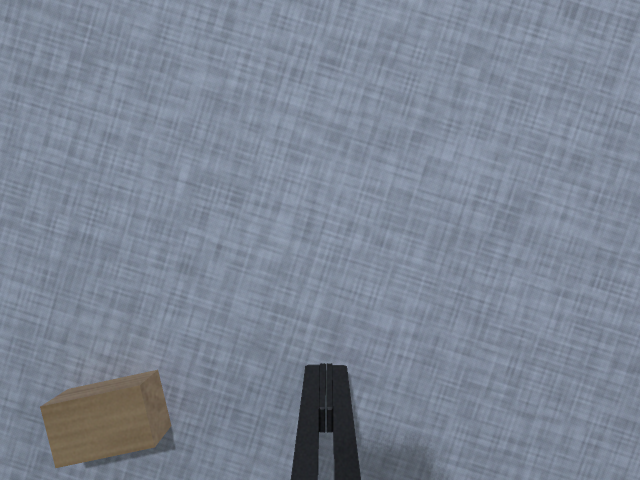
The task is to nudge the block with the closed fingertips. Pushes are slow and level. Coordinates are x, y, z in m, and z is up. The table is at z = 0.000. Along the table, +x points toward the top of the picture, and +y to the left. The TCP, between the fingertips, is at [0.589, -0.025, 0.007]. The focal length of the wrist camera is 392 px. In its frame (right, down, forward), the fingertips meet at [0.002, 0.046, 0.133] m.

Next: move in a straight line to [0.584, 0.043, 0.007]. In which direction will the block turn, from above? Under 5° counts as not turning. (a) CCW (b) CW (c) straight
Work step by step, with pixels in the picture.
The push goes from [326, 374] to [127, 385].
In the picture, it goes mostly left.
The center of mass is at [109, 416].
The push's line passes above the center of mass.
Pushing left, above the center of mass, turns it counterclockwise.
Answer: a

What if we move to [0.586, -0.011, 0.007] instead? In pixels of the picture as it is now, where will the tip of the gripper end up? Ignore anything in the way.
[284, 381]
